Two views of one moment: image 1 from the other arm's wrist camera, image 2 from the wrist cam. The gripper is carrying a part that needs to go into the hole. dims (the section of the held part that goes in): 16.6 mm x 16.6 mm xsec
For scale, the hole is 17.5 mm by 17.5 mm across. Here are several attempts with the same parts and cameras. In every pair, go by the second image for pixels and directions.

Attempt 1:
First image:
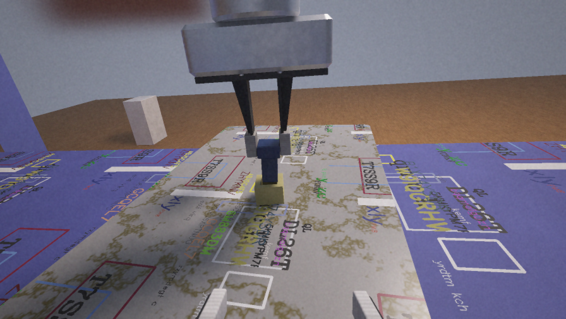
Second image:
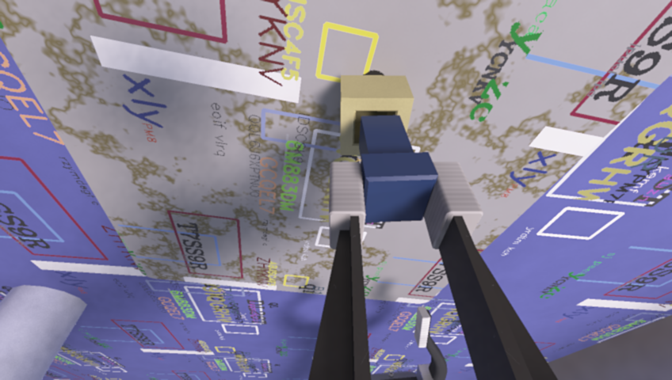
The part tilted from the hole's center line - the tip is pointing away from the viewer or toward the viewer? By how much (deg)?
Toward, 1°

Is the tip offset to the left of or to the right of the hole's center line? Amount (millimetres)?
Right, 1.7 mm

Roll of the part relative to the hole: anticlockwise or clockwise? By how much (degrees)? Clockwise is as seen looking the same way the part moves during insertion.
0°

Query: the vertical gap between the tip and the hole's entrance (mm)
1.6 mm

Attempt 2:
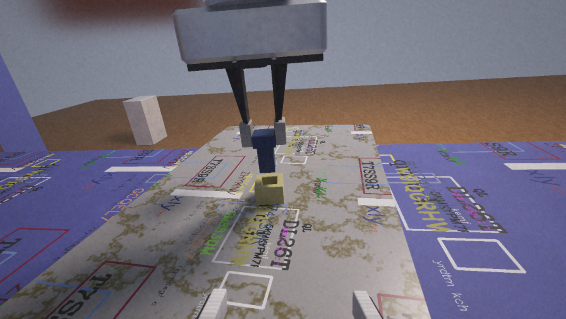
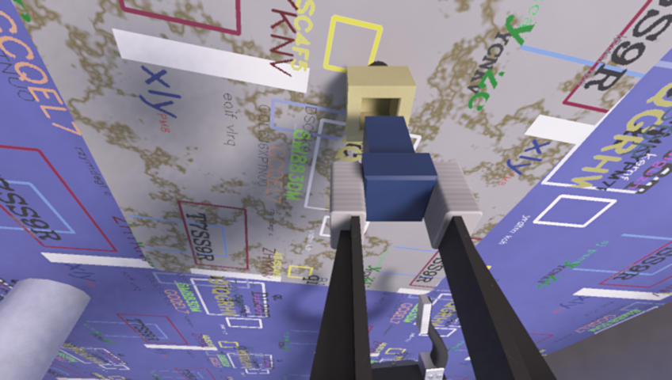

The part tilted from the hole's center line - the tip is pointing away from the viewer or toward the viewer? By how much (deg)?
0°

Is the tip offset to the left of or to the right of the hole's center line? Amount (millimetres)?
0.0 mm

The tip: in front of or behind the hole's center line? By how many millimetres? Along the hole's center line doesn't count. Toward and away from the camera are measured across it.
0.0 mm

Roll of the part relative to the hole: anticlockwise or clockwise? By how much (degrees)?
0°

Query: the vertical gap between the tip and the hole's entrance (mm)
13.2 mm

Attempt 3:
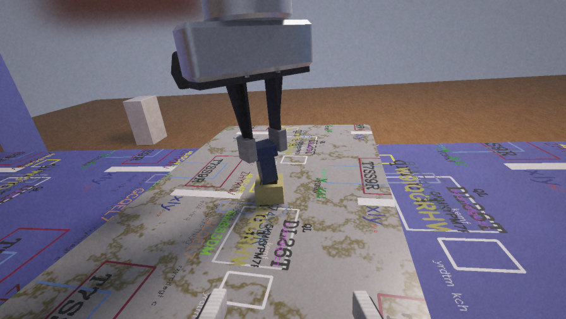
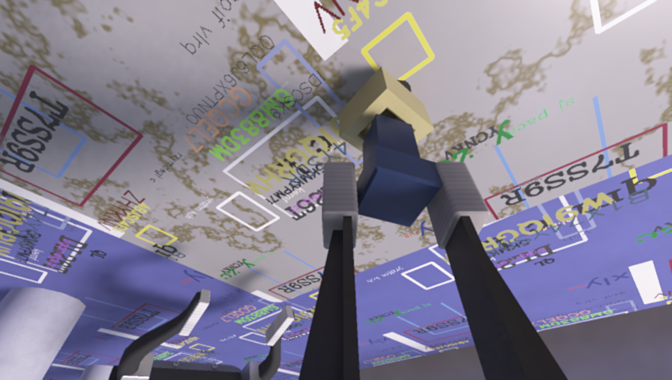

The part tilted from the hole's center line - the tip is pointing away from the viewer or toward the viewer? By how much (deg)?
Away, 3°

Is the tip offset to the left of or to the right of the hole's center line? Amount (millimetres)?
Left, 0.1 mm

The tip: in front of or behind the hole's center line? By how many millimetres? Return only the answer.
In front, 0.2 mm

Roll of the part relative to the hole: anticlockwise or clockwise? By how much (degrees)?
Anticlockwise, 22°

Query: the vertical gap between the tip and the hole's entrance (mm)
0.8 mm

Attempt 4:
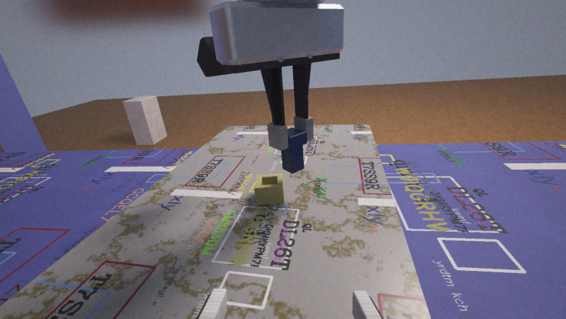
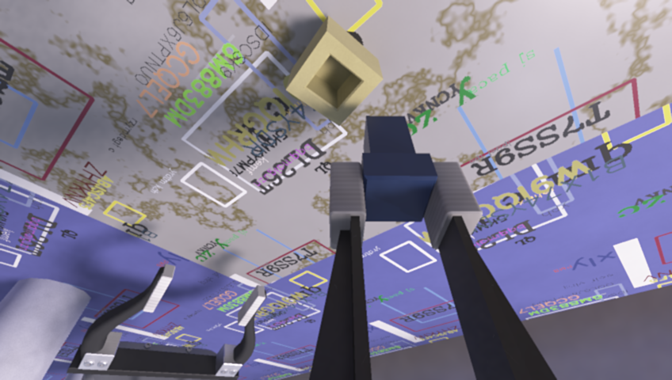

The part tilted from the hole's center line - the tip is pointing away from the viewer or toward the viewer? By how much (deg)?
0°

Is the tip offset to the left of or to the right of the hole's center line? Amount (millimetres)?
Right, 19.6 mm

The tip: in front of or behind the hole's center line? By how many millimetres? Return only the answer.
Behind, 19.5 mm

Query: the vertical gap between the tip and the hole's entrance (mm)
11.2 mm
